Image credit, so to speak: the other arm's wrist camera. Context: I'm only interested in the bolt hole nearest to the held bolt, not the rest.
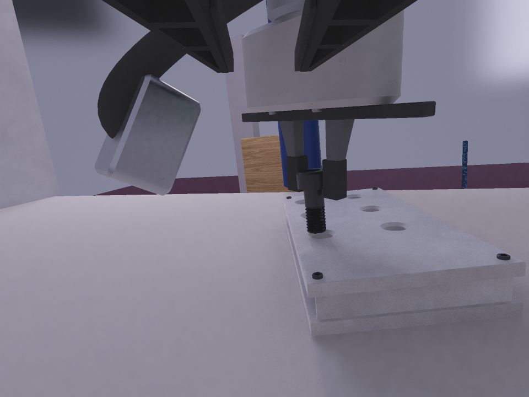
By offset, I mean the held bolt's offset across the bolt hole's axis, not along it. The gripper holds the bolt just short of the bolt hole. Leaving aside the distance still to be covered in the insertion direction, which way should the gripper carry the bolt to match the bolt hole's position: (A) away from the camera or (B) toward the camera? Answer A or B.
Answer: A
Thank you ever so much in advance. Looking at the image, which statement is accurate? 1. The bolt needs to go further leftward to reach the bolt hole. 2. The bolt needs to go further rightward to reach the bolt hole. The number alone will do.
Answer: 2
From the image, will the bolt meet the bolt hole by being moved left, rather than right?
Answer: No
